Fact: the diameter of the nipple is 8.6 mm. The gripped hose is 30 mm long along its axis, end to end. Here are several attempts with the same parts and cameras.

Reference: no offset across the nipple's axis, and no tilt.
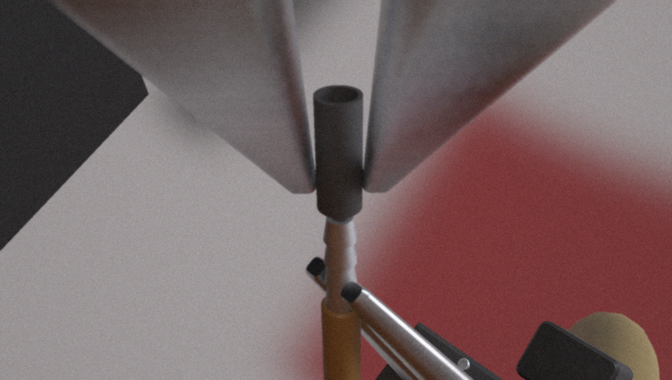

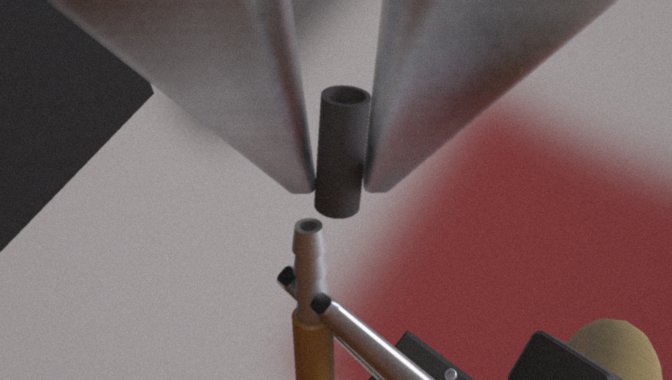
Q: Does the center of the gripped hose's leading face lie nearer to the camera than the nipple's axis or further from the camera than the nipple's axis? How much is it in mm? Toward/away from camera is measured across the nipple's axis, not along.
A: 5.9 mm further
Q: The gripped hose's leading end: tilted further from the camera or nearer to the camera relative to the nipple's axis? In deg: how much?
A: 1° further
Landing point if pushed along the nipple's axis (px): (336,211)
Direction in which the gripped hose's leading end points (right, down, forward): [-0.07, 0.85, 0.52]

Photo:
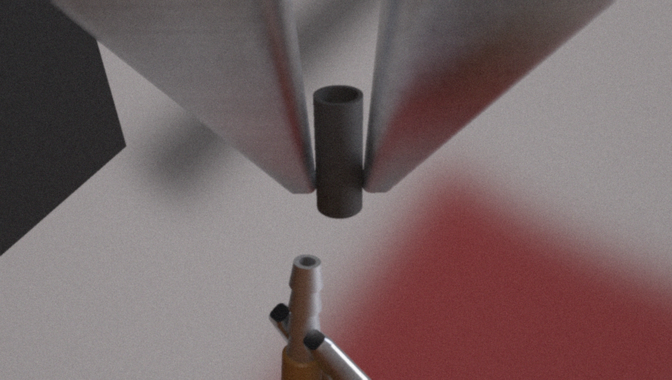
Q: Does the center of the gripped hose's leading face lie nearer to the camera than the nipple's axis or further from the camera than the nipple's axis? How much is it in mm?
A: 5.8 mm further
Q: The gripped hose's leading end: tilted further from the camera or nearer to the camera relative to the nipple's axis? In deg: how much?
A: 6° further
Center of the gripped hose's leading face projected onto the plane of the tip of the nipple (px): (336,251)
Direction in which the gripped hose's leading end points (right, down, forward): [0.02, 0.86, 0.52]
